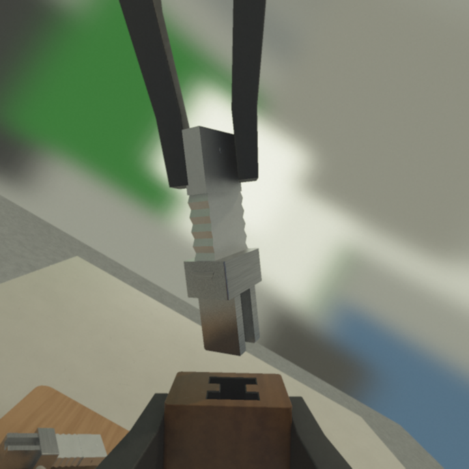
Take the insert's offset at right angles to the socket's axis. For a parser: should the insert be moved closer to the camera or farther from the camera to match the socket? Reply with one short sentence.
It should be moved closer to the camera.
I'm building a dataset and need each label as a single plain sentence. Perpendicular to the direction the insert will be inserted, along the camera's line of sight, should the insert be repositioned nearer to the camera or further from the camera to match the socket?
It should be repositioned nearer to the camera.
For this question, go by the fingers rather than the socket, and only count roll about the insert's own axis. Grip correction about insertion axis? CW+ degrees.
-29°
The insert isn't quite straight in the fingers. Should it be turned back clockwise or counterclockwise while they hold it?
It should be turned back counterclockwise, 29 degrees.
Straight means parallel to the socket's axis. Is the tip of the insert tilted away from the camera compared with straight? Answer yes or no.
yes
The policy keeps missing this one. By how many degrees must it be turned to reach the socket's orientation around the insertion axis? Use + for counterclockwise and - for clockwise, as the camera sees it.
31°
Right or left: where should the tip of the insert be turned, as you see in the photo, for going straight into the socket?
left
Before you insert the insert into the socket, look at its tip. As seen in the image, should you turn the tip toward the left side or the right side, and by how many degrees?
The left side, 7 degrees
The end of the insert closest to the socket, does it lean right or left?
It leans right.
